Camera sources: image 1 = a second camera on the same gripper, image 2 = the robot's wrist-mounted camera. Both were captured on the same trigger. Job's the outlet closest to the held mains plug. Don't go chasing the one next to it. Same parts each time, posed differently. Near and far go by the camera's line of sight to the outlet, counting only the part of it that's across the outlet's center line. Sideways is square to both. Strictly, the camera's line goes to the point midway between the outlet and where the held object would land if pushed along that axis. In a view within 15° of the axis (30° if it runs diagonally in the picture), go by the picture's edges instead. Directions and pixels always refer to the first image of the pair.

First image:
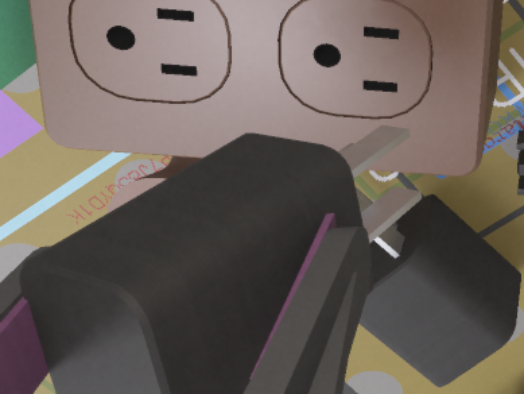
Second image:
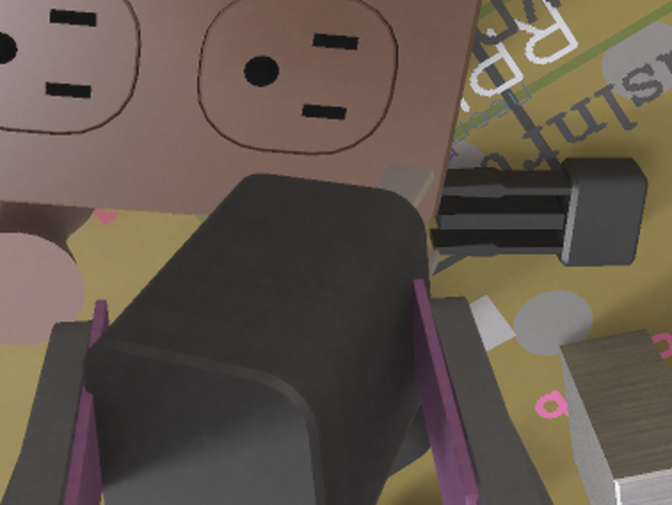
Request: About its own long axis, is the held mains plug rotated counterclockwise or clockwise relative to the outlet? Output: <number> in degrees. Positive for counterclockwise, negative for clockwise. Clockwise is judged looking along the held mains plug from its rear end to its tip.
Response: 14
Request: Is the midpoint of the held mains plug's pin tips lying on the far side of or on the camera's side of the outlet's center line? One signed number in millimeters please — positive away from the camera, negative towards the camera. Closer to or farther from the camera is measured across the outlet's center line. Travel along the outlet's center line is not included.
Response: 2
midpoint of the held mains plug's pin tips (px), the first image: [381, 157]

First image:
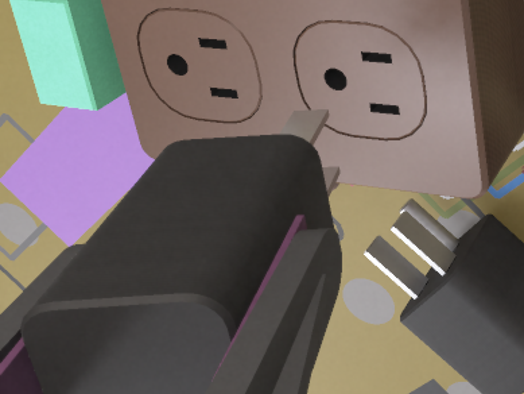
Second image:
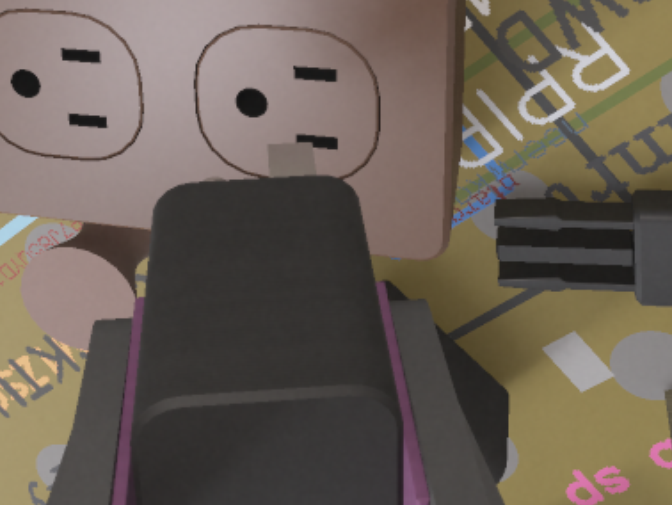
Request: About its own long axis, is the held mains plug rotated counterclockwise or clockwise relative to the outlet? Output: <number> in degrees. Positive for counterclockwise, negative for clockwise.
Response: 0
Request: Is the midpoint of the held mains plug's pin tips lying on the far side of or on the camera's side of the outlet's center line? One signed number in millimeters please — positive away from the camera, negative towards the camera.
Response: -2
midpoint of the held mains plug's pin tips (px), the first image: [290, 142]

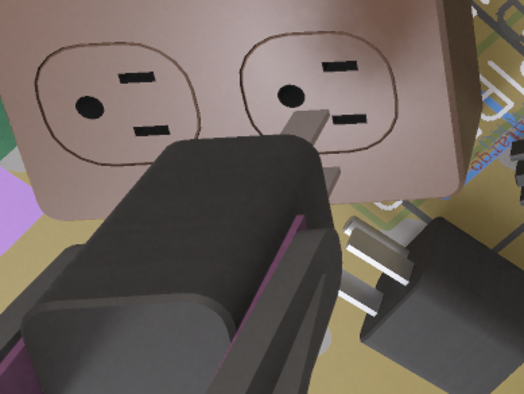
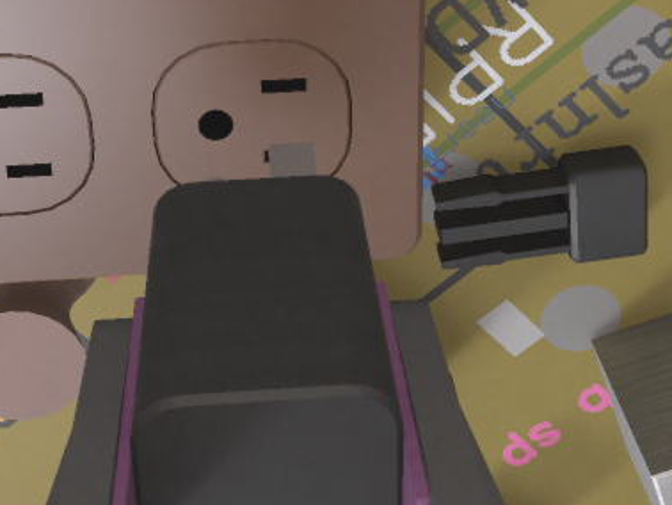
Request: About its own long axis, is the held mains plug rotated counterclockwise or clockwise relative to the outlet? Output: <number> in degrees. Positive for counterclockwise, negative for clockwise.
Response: 0
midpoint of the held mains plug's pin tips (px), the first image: [291, 143]

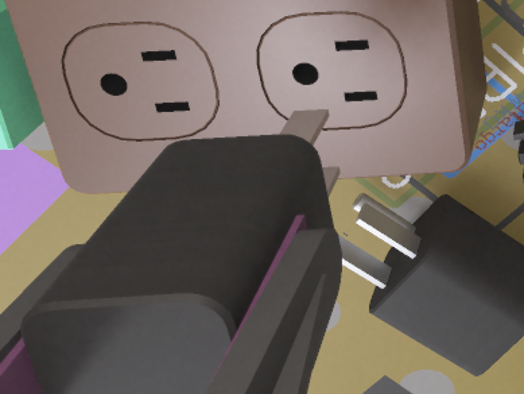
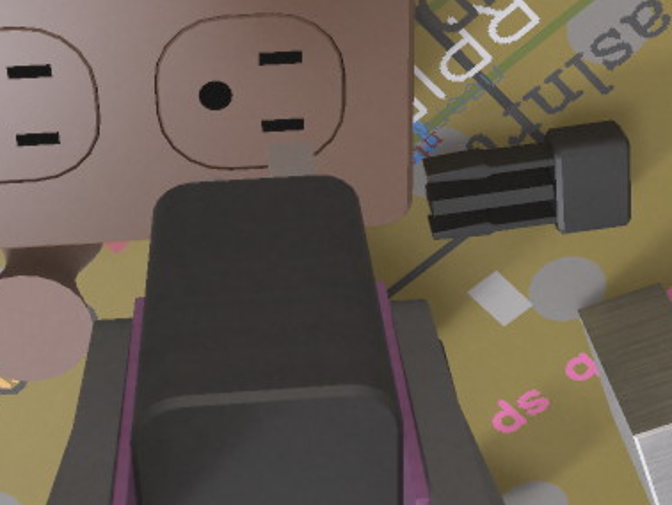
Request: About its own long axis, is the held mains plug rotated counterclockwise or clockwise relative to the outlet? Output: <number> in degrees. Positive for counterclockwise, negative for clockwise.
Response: 0
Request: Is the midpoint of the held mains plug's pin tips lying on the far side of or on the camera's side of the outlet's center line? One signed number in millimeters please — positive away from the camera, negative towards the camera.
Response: 0
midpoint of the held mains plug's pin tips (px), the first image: [290, 142]

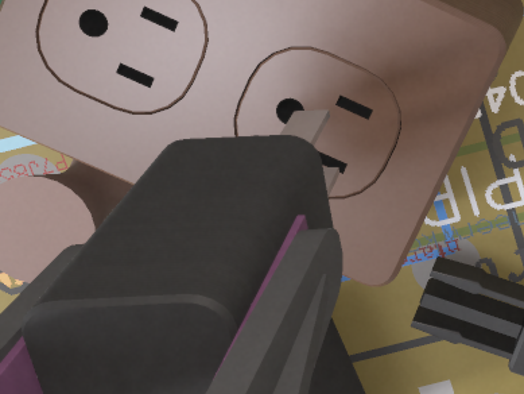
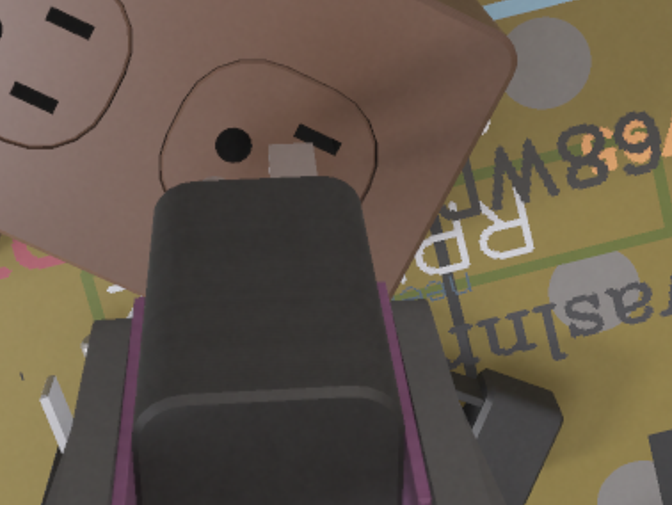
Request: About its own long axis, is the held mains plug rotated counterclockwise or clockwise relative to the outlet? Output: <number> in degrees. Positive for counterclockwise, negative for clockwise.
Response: 28
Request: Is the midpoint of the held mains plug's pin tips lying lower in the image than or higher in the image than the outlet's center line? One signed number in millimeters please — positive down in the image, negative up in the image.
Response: 0
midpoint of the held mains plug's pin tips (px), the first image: [290, 142]
